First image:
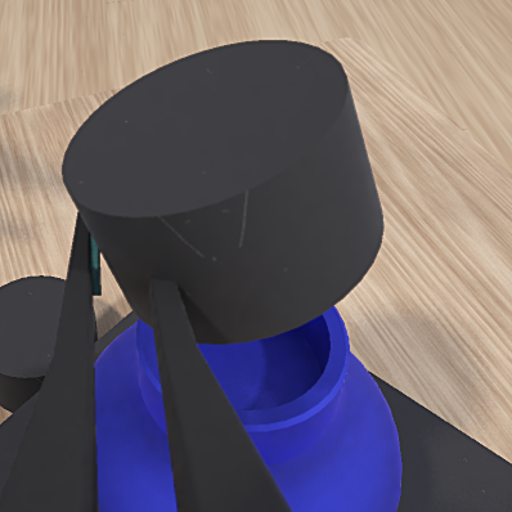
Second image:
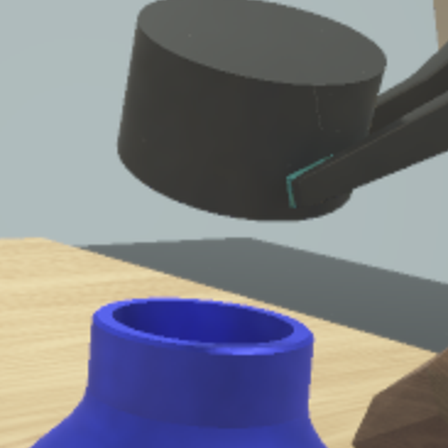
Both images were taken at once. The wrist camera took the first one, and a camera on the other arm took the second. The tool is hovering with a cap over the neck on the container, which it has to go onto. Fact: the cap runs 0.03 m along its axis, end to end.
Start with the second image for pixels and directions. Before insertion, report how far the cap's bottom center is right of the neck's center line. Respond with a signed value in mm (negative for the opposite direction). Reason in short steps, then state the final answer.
Bottom at [233, 164], neck at [202, 320]
Gap along the axis ≈ 34.8 mm
Pushed straight on, it lands at [221, 321]
Its miss has a component of 19.1 px right
Scale that way ≈ 4.59 px/mm
Offset = 19.1 / 4.59 = 4.2 mm
Answer: 4.2

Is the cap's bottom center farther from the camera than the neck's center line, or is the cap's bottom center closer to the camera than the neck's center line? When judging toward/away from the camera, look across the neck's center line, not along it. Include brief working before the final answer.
The second image: bottom at [233, 164], neck at [202, 320]
The first image: bottom at [245, 241], neck at [241, 331]
Let g be the gap along the axis, d the offset away from the second image's camera, and s the offset to the right in the second image
s ≈ 4.2 mm
In the second image it looks 34.3 mm out along the axis: 0.98 g + 0.22 d = 34.3
In the first image it looks -0.9 mm across the axis (right is positive): 0.87 d - 0.49 s = -0.9
Solving: g = 34.7 mm, d = 1.3 mm
Answer: farther

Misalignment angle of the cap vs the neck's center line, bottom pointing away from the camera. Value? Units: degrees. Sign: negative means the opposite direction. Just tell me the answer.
20

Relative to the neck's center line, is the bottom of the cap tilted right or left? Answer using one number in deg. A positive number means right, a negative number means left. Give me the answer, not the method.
-7
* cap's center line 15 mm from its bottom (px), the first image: [221, 182]
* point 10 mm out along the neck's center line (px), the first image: [243, 304]
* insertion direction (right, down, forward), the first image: [0.06, 0.75, 0.66]
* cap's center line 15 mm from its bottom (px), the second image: [247, 100]
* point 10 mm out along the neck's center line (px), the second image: [205, 275]
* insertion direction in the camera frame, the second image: [-0.07, 0.99, 0.10]
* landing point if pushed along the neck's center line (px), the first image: [235, 346]
